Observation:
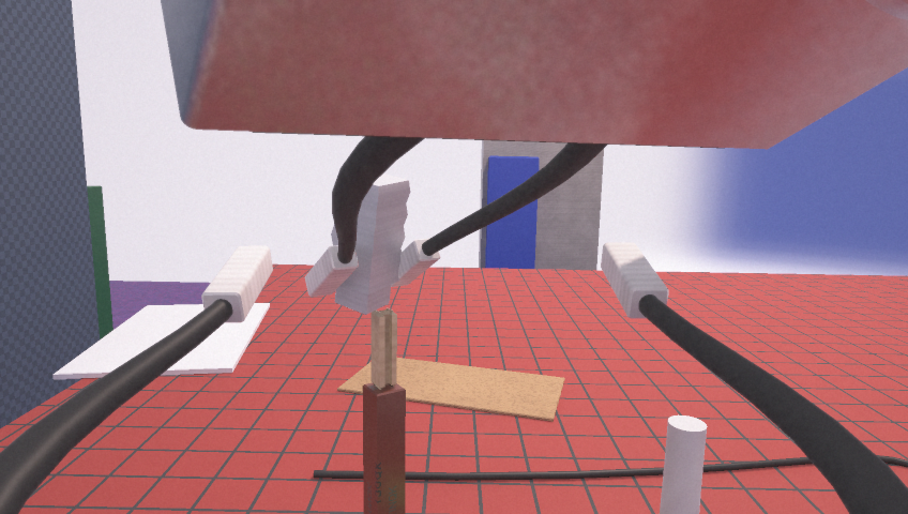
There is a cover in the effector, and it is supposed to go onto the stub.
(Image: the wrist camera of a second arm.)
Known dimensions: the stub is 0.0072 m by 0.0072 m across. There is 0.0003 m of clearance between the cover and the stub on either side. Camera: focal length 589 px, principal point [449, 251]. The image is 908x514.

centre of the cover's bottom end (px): [362, 303]
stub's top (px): [383, 310]
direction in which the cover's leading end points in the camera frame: [-0.13, 0.94, 0.32]
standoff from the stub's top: 4.1 mm
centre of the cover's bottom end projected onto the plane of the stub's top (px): [362, 313]

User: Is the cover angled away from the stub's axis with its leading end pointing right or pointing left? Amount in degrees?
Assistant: 5.5° left

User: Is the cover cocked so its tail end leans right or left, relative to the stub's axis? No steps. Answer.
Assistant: right

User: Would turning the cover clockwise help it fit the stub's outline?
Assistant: Yes.

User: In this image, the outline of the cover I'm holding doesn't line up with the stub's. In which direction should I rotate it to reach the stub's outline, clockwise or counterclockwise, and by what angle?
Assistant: Clockwise, 26.9°.

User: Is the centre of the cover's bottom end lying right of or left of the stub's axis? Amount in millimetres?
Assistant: 7.9 mm left

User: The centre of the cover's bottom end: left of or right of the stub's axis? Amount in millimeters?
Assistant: 7.9 mm left

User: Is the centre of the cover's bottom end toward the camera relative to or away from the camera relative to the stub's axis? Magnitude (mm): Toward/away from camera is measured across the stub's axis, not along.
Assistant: 4.6 mm toward

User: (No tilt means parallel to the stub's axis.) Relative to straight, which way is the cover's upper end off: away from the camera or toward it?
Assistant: Its upper end is off toward the camera.

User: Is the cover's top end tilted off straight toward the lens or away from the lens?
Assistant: Toward the lens, 9.9 degrees.

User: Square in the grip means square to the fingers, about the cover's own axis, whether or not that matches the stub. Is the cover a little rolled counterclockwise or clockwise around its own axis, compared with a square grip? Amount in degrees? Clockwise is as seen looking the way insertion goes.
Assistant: 26.8° counterclockwise

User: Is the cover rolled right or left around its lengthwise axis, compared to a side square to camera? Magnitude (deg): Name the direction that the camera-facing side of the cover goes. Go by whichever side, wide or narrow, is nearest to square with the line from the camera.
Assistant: 35.9° left
